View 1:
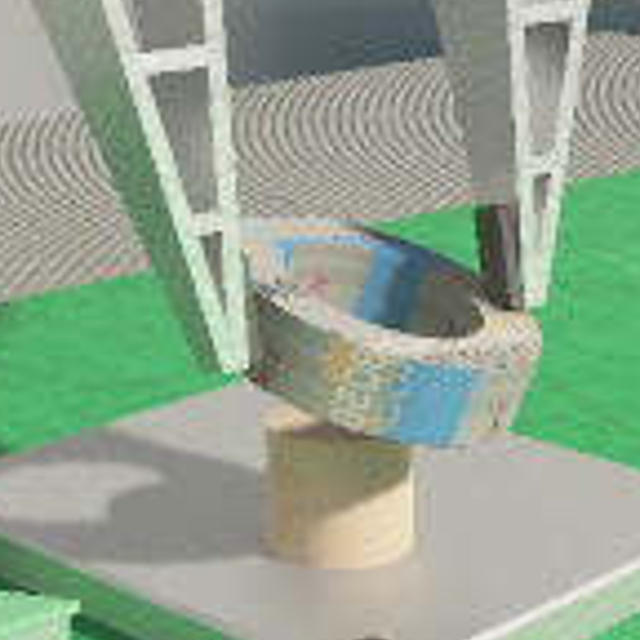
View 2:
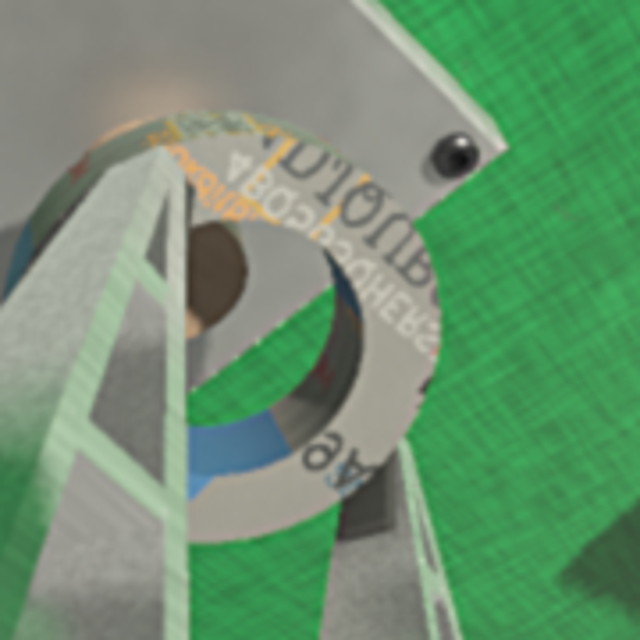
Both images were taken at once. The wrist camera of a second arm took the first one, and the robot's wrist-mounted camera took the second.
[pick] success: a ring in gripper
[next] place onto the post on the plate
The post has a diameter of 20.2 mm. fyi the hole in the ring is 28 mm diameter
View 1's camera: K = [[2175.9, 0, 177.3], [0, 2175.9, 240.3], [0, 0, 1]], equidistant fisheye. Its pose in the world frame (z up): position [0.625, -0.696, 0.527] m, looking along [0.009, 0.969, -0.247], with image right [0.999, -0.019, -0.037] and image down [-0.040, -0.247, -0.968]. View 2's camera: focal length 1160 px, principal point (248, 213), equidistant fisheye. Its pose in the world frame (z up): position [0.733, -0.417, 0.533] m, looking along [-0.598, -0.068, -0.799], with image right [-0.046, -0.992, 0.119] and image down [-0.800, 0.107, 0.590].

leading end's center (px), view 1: (357, 362)
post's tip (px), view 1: (338, 417)
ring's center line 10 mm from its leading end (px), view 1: (381, 296)
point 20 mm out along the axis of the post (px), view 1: (336, 276)
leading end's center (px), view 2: (209, 311)
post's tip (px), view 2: (161, 277)
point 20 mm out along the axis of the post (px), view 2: (173, 401)
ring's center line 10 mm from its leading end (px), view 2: (227, 348)
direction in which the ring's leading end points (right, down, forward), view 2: [-0.22, -0.29, 0.93]
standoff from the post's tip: 9.4 mm
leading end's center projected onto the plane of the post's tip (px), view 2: (201, 257)
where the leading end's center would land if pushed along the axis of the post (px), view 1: (358, 428)

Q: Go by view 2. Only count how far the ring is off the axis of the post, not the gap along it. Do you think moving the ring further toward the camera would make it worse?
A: Yes

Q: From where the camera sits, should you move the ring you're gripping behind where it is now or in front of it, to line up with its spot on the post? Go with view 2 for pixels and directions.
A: Behind

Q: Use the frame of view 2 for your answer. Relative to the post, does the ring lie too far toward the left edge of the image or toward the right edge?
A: It lies too far toward the right edge.

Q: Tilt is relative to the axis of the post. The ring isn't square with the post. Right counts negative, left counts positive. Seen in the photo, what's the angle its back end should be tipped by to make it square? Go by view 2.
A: 7°

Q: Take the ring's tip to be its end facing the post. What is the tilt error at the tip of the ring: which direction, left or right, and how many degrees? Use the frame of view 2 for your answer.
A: Left, 7°

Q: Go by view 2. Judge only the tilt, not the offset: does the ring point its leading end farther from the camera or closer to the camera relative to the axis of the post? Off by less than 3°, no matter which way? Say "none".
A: farther

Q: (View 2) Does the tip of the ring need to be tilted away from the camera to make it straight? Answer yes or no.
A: no
